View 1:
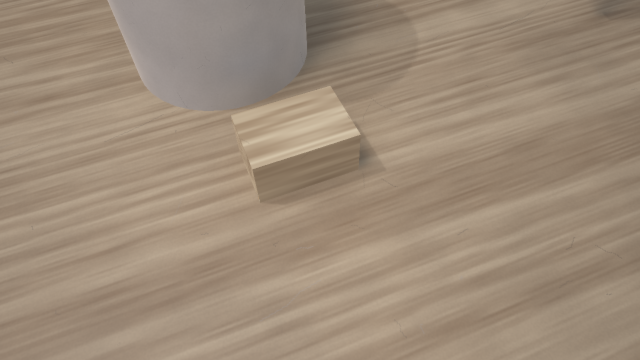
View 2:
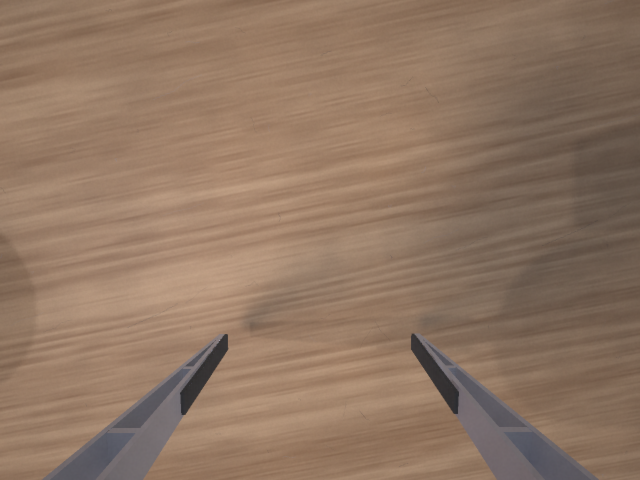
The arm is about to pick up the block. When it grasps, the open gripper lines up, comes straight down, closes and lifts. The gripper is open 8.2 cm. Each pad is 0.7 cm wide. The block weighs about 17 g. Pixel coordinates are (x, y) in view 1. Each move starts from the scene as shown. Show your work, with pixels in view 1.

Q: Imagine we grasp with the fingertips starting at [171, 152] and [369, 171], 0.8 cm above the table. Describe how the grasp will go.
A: Way in: clear.
The fingers overlap it by 1.4 cm from their tips.
They meet a corner or a slope.
That's too steep for friction to hold.
Answer: It slips out as the fingers close.

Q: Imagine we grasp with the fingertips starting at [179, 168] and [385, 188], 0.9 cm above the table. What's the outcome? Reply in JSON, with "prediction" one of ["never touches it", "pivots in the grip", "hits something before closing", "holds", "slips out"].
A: Way in: clear.
The fingers overlap it by 1.3 cm from their tips.
They meet a corner or a slope.
That's too steep for friction to hold.
Answer: {"prediction": "slips out"}

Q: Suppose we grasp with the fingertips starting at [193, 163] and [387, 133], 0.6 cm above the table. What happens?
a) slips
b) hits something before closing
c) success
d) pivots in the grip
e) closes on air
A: Way in: clear.
The fingers overlap it by 1.6 cm from their tips.
Width at the pads: 4.4 cm
Once gripped, the pads press on it about 10° from head-on.
Weight: about 17 g
Center of mass: [296, 142], 0.2 cm horizontally from the middle of where it's gripped
The pads can hold that.
Answer: c

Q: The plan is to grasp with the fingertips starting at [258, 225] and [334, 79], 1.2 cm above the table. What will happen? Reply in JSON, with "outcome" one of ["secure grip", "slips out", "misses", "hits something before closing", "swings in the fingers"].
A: Way in: clear.
The fingers overlap it by 1.0 cm from their tips.
Width at the pads: 4.5 cm
Once gripped, the pads press on it about 20° from head-on.
Weight: about 17 g
Center of mass: [296, 142], 0.4 cm horizontally from the middle of where it's gripped
The pads can hold that.
Answer: {"outcome": "secure grip"}
